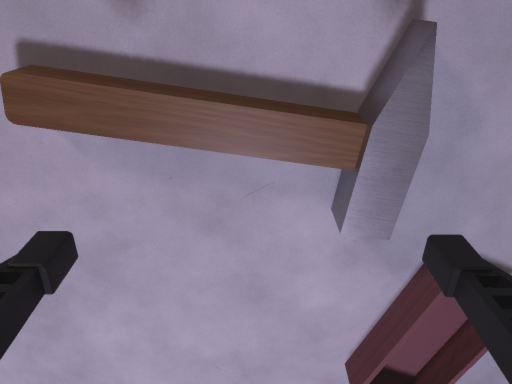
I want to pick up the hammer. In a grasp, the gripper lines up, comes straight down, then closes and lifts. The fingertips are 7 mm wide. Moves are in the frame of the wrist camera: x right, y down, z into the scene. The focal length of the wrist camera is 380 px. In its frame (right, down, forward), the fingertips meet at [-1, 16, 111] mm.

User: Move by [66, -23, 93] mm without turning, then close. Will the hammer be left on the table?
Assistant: No.

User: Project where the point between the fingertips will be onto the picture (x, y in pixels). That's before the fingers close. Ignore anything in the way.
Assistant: [376, 178]

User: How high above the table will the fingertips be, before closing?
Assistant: 13 mm

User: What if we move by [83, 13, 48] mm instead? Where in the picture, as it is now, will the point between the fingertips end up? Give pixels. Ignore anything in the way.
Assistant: [450, 261]

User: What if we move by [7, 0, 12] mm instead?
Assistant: [272, 241]

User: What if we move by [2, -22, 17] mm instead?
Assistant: [259, 173]

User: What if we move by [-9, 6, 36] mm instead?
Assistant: [228, 247]

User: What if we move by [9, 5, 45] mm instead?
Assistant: [275, 243]

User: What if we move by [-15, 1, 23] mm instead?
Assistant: [210, 240]

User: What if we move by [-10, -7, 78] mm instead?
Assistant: [233, 209]
